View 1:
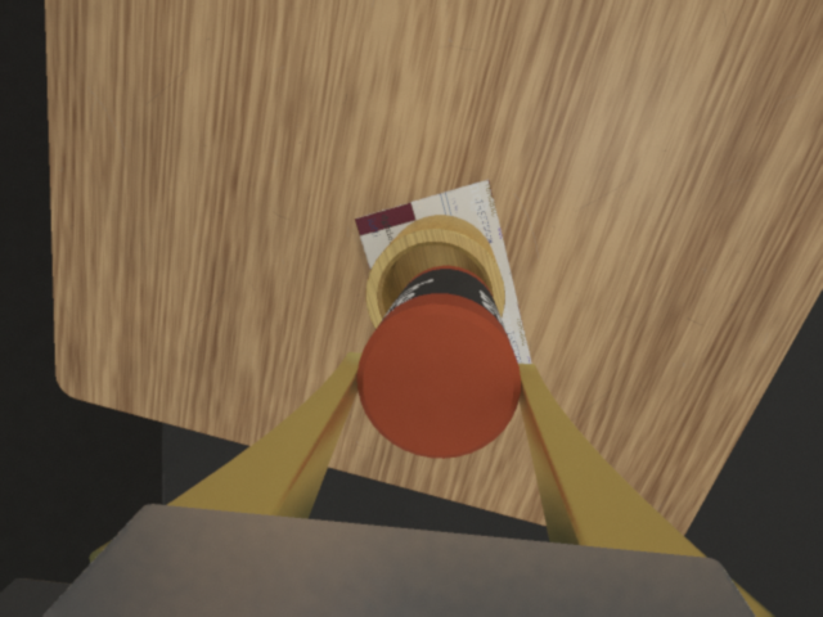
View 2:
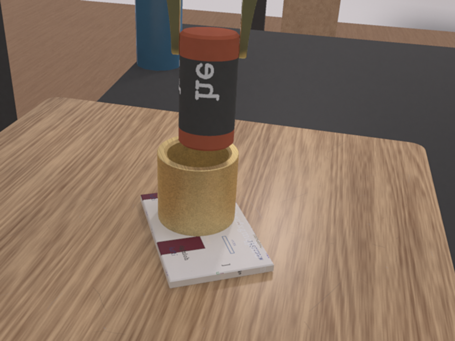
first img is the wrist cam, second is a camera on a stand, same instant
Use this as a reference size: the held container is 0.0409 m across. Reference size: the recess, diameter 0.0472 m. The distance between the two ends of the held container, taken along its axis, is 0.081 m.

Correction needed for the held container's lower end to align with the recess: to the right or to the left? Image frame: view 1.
Left

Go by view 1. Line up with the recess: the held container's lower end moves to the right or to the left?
Left

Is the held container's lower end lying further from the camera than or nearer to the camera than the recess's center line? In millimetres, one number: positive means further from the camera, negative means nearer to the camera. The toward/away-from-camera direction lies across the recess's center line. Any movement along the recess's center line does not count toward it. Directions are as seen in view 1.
+2.5

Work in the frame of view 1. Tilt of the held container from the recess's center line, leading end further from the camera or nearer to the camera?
Further

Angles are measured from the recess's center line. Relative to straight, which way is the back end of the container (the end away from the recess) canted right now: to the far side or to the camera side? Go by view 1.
Camera side

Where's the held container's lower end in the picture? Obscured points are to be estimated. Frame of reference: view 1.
(446, 313)

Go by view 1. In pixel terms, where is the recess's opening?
(434, 299)

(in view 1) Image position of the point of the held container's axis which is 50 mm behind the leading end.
(441, 349)

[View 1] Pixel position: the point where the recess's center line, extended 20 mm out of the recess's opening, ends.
(431, 313)

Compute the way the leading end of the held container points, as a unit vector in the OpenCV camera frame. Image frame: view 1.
[0.10, -0.21, 0.97]

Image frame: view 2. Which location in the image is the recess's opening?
(198, 151)

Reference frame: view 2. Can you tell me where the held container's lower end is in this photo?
(206, 141)

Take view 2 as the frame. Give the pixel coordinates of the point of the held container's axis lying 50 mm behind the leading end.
(208, 75)

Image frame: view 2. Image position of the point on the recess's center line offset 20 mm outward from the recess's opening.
(198, 126)

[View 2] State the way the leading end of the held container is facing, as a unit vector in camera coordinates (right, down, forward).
[-0.05, 0.92, 0.40]

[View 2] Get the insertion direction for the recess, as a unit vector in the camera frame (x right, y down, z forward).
[-0.05, 0.88, 0.48]

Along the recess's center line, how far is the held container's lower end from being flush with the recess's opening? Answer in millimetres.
9.5 mm

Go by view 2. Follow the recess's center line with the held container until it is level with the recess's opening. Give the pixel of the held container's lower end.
(205, 153)

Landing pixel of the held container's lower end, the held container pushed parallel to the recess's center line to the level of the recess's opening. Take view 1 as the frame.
(447, 306)

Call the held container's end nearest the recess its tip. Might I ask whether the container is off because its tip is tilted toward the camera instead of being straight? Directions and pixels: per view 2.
Yes

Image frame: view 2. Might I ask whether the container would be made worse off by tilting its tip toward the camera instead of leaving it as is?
Yes

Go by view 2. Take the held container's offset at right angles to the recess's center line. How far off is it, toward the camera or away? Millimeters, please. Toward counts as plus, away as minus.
+3.2 mm

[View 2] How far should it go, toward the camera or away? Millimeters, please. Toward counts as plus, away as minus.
-3.2 mm
